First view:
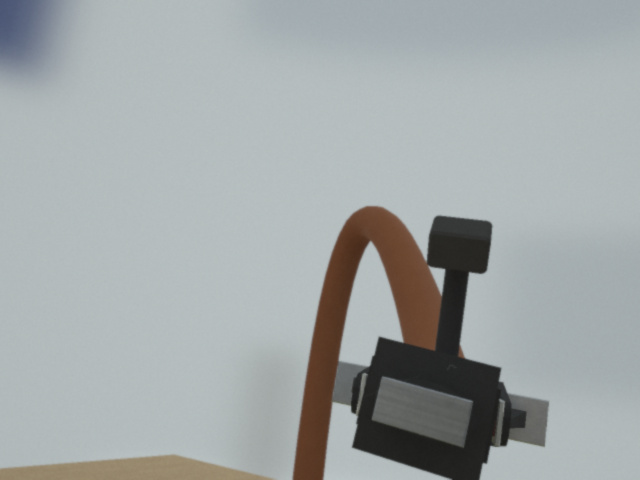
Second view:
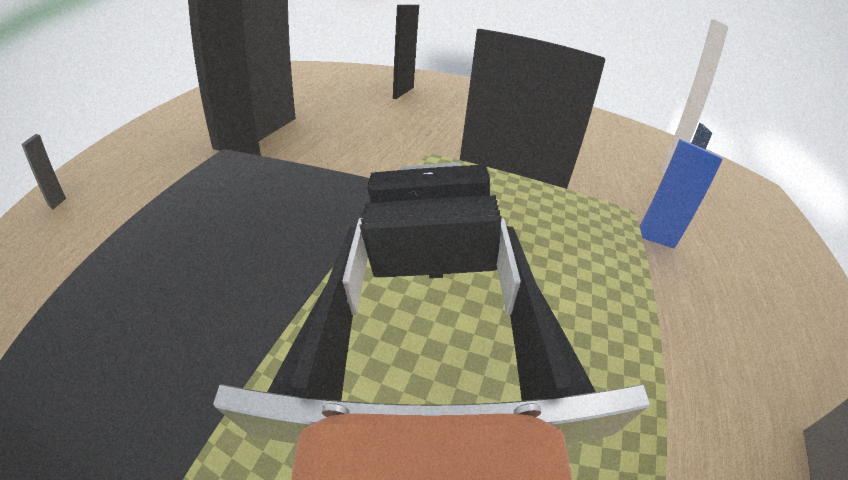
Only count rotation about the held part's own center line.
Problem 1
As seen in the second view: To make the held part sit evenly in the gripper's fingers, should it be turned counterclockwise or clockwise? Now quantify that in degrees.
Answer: Clockwise, 4°
